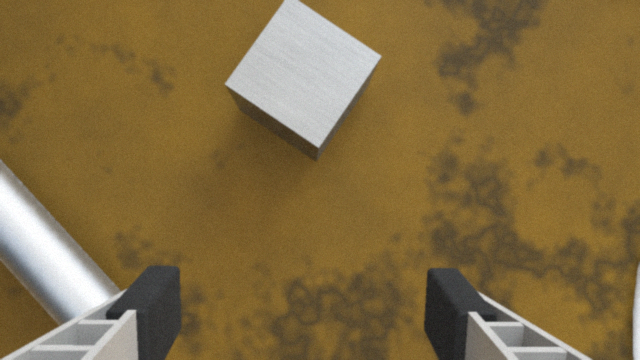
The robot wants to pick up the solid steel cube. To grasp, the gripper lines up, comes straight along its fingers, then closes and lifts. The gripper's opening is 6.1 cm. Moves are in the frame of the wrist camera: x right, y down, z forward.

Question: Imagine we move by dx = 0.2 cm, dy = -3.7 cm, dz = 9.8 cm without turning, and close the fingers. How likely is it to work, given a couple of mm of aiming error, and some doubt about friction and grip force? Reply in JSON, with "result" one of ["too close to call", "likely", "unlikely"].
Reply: {"result": "unlikely"}

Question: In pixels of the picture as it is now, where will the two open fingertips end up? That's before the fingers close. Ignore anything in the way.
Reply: (247, 163) and (383, 165)

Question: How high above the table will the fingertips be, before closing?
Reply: 2.0 cm
